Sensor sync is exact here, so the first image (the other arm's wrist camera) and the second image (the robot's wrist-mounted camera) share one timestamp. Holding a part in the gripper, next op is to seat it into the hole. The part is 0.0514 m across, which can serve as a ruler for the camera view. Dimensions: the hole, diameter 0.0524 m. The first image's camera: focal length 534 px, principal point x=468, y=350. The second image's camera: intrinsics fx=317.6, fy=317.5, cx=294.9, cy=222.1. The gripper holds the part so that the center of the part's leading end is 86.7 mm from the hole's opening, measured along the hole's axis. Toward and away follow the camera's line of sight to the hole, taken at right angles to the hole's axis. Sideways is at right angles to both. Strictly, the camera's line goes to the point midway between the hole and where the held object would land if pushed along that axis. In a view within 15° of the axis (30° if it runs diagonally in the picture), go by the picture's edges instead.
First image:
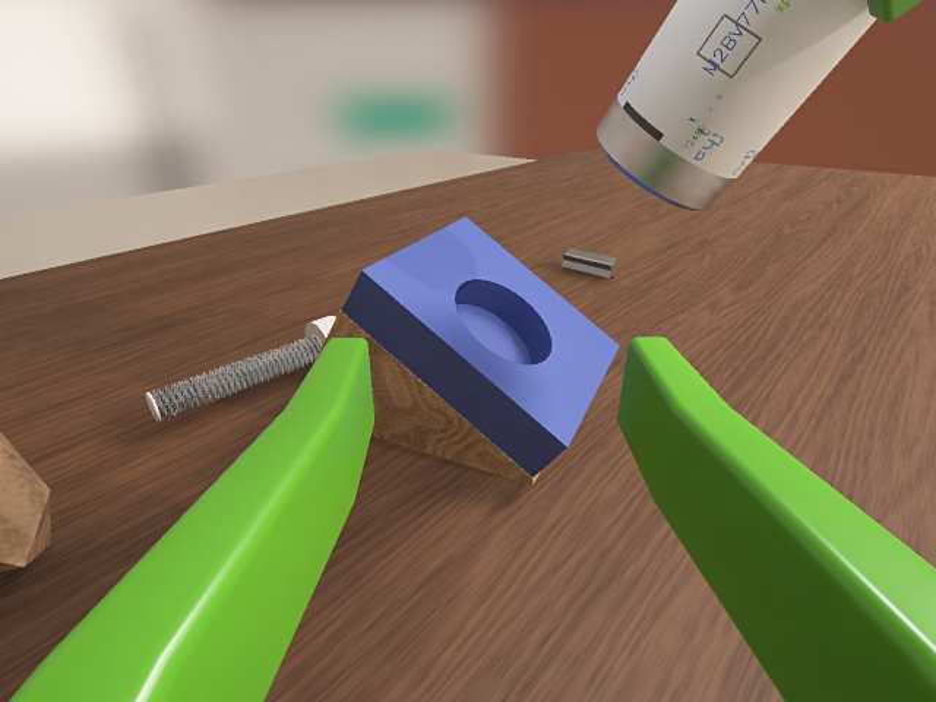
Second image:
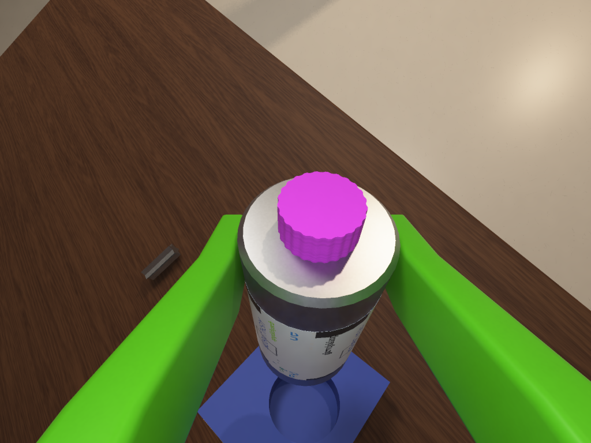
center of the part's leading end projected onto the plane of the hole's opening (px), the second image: x=301, y=383
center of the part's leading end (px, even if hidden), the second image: x=304, y=336
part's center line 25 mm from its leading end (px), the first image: x=697, y=107
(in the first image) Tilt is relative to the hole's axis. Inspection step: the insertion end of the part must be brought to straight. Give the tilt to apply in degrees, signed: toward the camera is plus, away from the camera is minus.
3°
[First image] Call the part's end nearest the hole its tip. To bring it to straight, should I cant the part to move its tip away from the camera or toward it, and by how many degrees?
Tip toward the camera, 3°
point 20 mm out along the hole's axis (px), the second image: x=305, y=393
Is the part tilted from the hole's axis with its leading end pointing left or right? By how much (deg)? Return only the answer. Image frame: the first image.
3° right
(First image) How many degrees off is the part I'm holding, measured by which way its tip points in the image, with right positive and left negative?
3°
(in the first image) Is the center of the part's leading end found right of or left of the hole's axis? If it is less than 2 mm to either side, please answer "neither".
right
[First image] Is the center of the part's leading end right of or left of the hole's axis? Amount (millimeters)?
7.9 mm right
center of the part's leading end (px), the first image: x=651, y=169
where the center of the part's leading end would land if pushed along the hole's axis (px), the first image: x=524, y=322
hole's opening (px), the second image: x=304, y=401
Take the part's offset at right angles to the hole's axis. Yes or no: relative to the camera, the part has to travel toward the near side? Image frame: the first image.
Yes
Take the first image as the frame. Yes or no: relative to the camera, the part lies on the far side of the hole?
Yes
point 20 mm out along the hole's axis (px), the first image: x=529, y=289
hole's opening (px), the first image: x=505, y=320
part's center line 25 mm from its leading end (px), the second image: x=306, y=319
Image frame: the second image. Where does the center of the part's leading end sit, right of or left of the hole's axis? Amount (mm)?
2.3 mm left
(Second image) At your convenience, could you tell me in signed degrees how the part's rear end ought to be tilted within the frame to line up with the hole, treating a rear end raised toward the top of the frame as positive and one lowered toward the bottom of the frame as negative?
+5°
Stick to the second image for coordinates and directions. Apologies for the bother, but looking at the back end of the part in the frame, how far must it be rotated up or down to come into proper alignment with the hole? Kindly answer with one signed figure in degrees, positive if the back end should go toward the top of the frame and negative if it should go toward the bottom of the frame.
+5°
